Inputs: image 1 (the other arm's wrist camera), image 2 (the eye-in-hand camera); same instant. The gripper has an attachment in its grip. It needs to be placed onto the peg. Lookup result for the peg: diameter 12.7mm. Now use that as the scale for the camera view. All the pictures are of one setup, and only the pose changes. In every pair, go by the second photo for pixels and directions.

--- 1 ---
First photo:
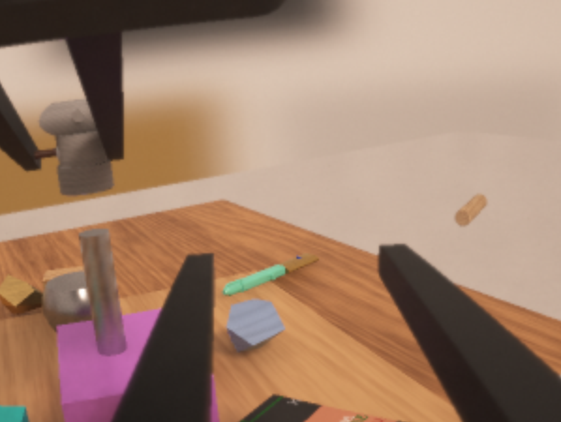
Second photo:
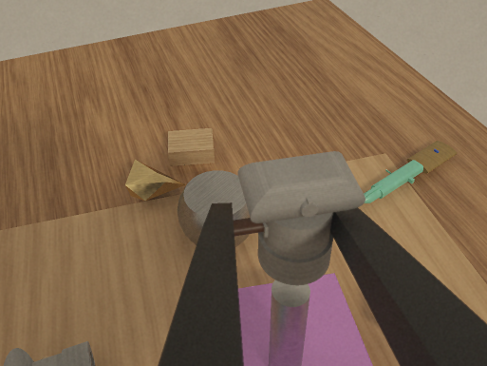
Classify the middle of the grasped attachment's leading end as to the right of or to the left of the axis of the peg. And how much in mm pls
0.0 mm
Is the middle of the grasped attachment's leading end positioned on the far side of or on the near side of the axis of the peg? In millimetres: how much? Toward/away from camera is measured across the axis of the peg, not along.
0.0 mm
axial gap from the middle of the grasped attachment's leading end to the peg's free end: 17.9 mm

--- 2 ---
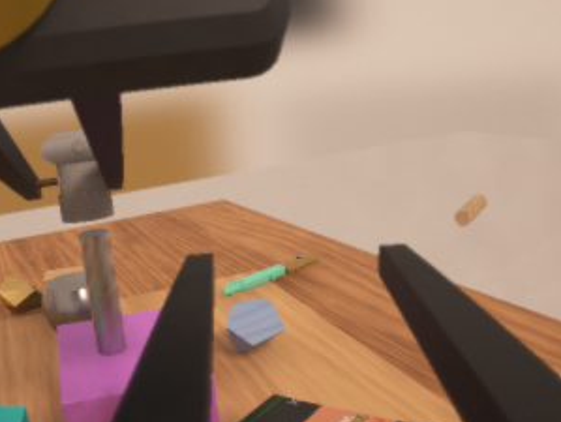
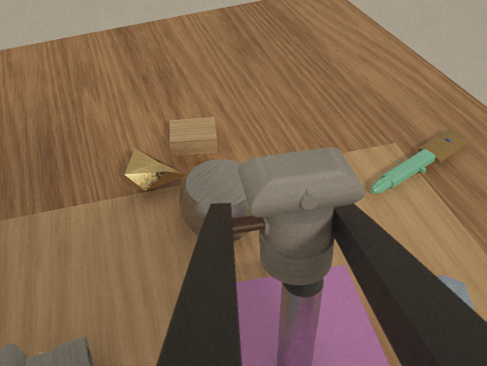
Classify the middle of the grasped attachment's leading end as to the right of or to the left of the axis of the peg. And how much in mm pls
left, 2.8 mm
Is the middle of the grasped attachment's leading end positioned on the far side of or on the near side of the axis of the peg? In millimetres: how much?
far side, 3.8 mm
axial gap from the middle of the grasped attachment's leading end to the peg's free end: 5.4 mm
